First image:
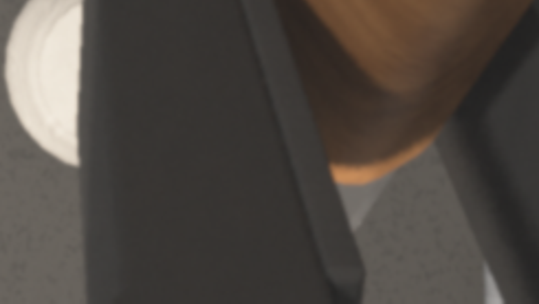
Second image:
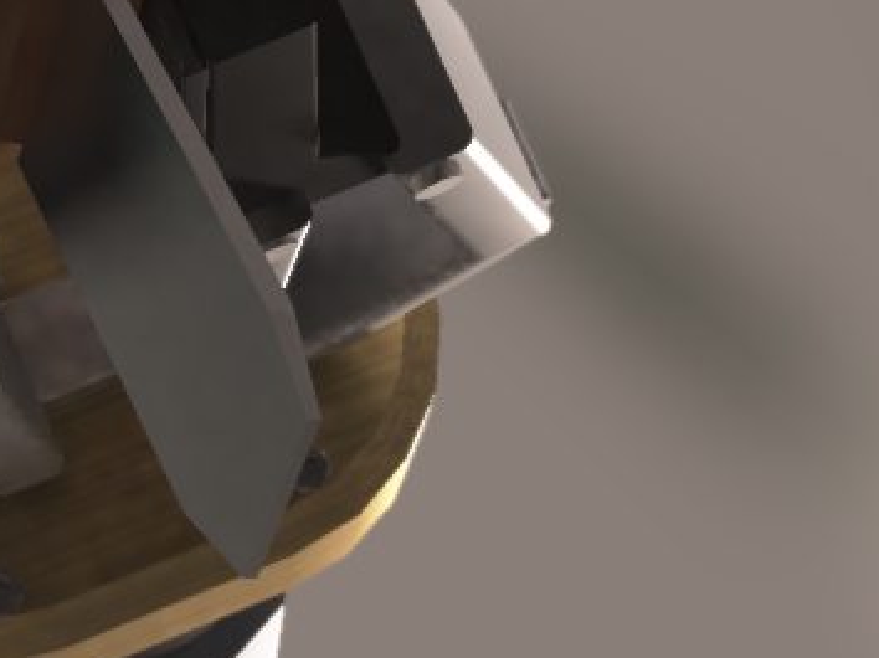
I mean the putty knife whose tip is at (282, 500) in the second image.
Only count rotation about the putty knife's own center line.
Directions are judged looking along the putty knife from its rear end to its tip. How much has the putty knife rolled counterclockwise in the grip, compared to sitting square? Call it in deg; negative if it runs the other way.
30
